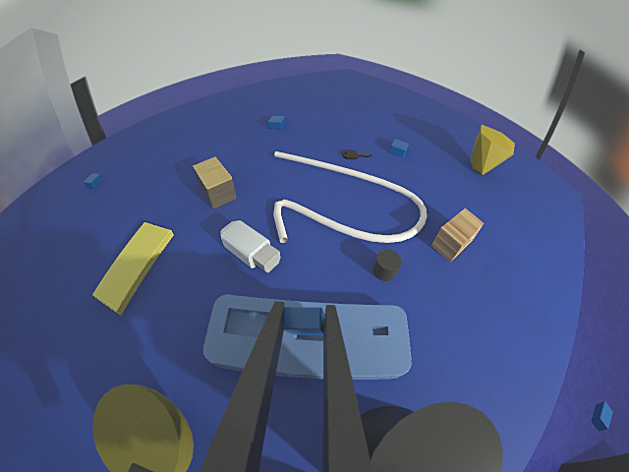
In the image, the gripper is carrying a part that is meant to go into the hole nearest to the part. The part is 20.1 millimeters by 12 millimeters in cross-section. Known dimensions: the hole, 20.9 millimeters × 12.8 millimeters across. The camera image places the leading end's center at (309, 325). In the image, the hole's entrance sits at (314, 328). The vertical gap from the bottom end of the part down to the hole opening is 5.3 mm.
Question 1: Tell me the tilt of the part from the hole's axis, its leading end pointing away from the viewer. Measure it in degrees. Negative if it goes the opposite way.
12.9
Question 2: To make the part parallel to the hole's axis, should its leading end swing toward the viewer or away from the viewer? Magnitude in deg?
12.9° toward
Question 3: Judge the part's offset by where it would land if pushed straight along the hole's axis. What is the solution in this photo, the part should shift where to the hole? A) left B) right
B
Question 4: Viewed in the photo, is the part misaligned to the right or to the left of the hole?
Left
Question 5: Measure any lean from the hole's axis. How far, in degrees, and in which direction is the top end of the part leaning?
9.3° to the left
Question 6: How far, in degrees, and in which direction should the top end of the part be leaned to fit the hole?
9.3° to the right
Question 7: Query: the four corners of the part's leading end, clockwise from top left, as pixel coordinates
(294, 316), (324, 317), (324, 334), (293, 333)
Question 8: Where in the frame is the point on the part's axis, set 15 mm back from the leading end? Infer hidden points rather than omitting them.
(304, 321)
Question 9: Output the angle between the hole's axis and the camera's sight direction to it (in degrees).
20.3
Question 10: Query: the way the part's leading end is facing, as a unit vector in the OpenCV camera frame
[0.13, 0.46, 0.88]
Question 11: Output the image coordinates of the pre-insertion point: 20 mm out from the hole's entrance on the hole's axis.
(315, 316)
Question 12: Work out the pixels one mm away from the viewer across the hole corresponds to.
1.5
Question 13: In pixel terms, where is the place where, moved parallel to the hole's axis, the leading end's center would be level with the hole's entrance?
(309, 328)
